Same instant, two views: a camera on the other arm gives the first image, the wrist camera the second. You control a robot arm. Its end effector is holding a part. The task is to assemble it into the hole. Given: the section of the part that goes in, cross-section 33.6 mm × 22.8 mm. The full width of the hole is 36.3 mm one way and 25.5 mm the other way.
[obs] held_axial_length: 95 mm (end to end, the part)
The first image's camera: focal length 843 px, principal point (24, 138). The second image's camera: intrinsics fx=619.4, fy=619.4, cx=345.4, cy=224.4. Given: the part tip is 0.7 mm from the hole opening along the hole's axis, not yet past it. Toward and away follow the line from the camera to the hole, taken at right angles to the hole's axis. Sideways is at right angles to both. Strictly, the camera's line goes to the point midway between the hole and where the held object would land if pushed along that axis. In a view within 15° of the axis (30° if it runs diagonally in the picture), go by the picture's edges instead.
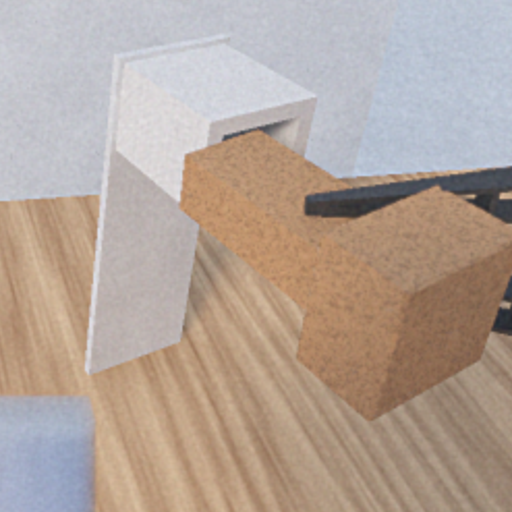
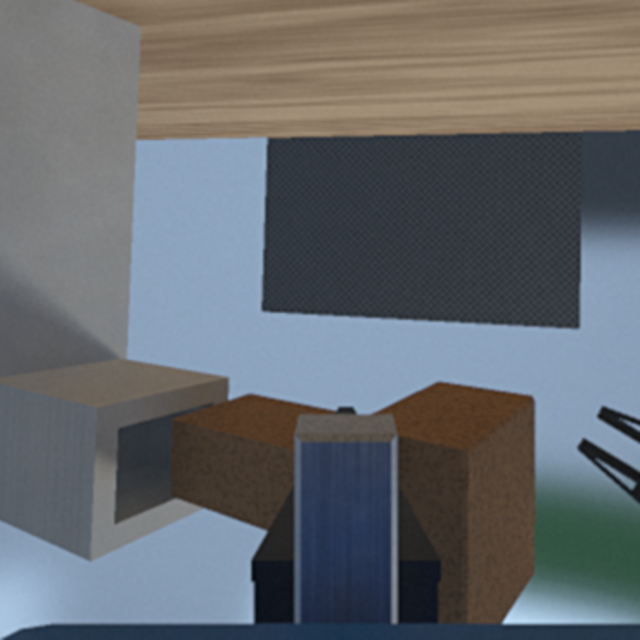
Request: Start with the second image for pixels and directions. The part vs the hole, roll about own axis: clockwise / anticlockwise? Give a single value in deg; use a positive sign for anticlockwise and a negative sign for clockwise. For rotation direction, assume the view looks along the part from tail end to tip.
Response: 3
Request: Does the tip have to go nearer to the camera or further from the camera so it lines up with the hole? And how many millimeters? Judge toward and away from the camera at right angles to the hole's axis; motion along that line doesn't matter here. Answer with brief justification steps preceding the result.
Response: The second image: tip at (213, 441), hole at (168, 458)
The first image: tip at (219, 168), hole at (256, 156)
Let g be the gap along the axis, d the offset away from the second image's camera, and s the offset downward in the second image
s ≈ -7.9 mm
In the second image it looks 11.5 mm out along the axis: 0.72 g + 0.7 d + 0.02 s = 11.5
In the first image it looks -7.9 mm out along the axis: 0.79 g - 0.59 d - 0.14 s = -7.9
Solving: g = 0.6 mm, d = 16.1 mm
Answer: nearer, 16.1 mm
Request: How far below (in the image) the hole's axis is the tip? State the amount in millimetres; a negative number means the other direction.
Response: -7.9
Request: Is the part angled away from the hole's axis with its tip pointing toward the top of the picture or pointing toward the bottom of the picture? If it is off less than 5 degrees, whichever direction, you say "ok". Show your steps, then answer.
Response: Tip at (213, 441)
50 mm back along its center line: (345, 477)
If it were straight, that would be at (348, 474)
The difference has a component of 2.9 px toward the bottom of the picture
At about 3.94 px/mm, that's 2.9 / 3.94 = 0.7 mm
Its tail end leans asin(0.7 / 50) = 1° that way, so its tip points toward the top of the picture
Answer: ok
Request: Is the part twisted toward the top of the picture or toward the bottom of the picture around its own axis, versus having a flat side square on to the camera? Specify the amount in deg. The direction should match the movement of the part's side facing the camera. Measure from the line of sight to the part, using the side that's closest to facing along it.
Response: down, 26 degrees
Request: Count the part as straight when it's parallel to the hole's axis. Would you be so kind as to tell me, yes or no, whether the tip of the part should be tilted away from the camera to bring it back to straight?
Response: No
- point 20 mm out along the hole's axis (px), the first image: (295, 182)
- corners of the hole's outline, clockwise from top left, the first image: (222, 135), (300, 116), (287, 175), (212, 196)
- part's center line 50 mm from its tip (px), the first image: (324, 243)
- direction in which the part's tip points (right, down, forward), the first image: [-0.49, -0.44, 0.76]
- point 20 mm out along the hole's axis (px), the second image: (219, 472)
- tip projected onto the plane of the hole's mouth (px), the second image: (211, 440)
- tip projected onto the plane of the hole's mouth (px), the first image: (217, 168)
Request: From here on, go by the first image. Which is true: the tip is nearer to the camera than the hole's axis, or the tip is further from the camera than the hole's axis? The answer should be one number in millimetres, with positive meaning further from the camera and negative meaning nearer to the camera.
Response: -13.6
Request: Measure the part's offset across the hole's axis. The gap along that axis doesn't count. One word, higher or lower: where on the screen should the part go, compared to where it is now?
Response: higher
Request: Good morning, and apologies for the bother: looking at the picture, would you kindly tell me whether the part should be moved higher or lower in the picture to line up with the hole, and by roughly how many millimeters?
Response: Higher, by 11.7 mm
